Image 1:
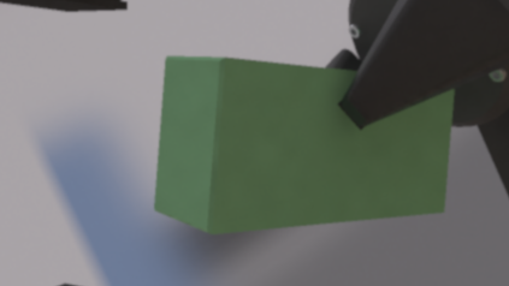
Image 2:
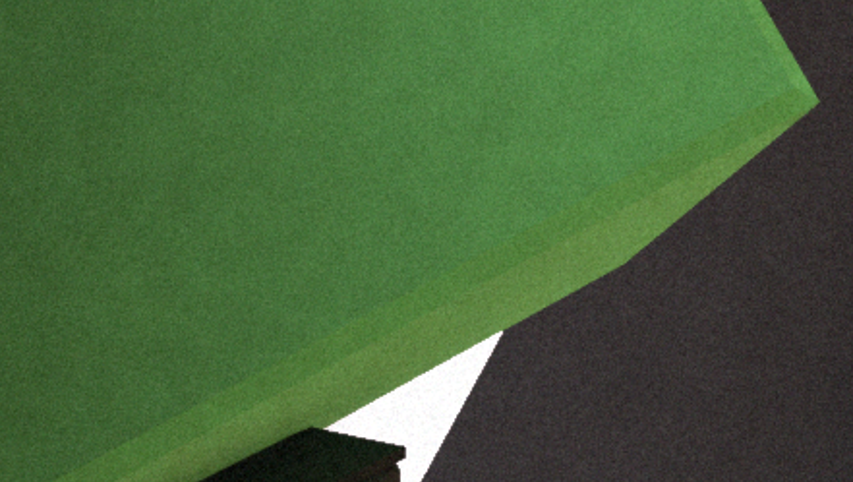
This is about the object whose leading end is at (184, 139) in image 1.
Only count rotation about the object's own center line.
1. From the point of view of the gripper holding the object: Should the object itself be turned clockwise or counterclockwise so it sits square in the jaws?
clockwise
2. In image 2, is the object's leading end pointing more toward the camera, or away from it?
away
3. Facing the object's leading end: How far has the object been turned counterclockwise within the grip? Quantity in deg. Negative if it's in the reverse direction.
-28
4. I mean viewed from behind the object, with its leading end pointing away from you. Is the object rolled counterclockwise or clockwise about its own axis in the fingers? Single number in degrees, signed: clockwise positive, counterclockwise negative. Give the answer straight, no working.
-28
